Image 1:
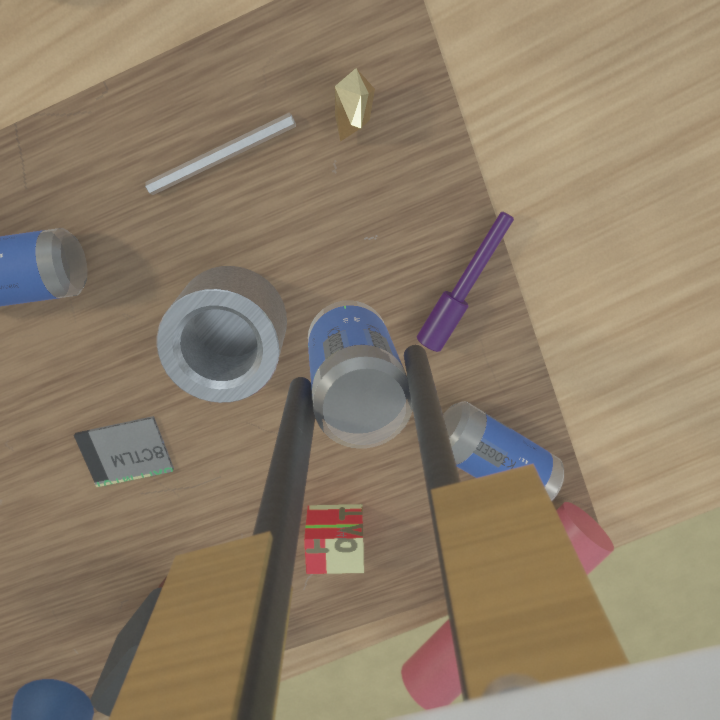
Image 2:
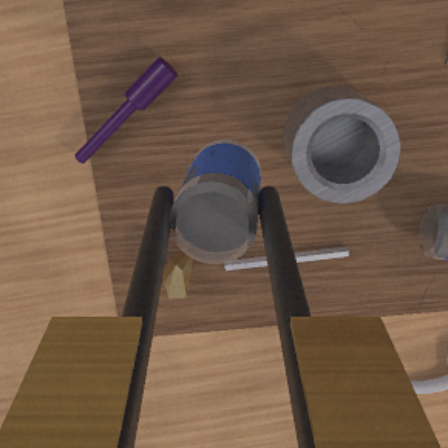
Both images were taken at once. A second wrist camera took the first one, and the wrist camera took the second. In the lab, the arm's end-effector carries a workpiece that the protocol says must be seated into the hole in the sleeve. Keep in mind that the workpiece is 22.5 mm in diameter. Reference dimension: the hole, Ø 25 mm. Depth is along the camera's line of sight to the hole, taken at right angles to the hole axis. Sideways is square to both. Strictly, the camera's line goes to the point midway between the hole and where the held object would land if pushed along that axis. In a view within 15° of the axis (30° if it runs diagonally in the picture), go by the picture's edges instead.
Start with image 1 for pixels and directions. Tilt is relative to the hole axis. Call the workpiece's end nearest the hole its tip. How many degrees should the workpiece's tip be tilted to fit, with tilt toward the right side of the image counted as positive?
4°

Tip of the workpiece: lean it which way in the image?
Right

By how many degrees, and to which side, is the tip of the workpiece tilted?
4° to the left

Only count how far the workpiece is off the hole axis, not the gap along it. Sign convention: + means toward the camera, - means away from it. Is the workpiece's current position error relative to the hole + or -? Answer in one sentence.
The error is +.

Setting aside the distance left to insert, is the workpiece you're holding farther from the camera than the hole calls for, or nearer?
Nearer

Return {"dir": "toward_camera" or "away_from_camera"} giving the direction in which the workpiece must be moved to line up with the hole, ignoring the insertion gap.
{"dir": "away_from_camera"}

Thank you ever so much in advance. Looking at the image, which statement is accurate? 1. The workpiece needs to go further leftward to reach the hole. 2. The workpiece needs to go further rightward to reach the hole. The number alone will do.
1

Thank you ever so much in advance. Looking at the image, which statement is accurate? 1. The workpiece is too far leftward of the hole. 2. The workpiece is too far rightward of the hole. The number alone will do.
2

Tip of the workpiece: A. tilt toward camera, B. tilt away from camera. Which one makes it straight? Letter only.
A

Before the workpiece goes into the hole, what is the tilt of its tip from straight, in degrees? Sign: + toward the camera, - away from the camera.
-3°

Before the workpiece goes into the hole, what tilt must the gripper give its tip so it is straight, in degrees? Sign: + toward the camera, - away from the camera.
+3°
